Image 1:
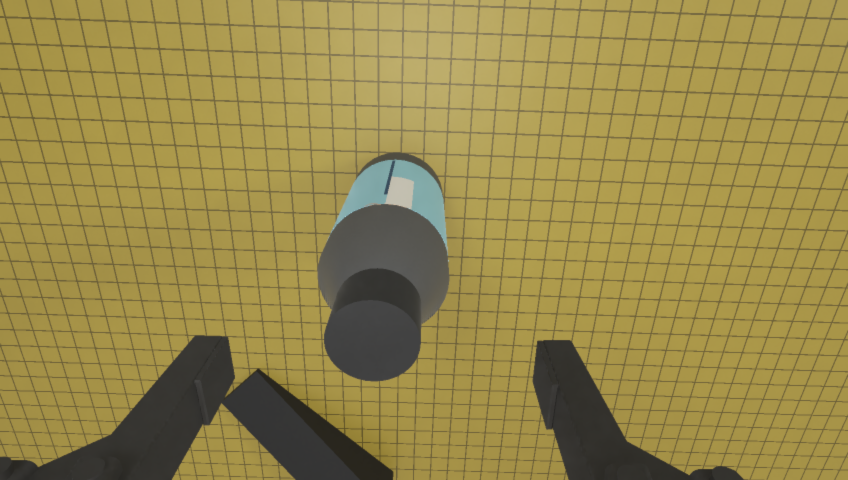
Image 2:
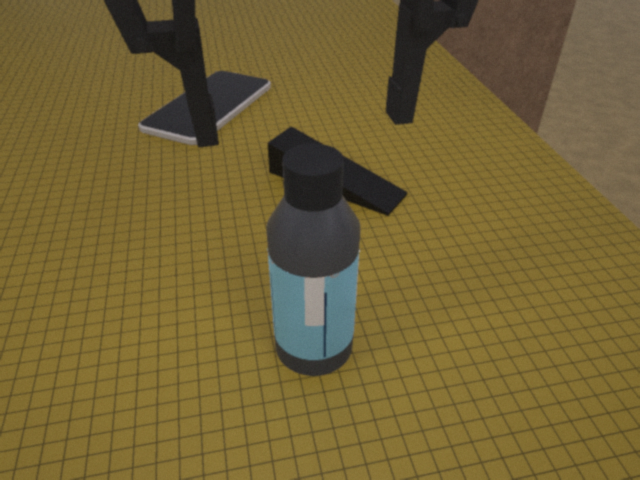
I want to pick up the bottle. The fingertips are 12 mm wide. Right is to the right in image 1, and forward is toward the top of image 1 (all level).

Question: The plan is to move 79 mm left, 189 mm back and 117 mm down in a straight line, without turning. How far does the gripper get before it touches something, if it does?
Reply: All the way
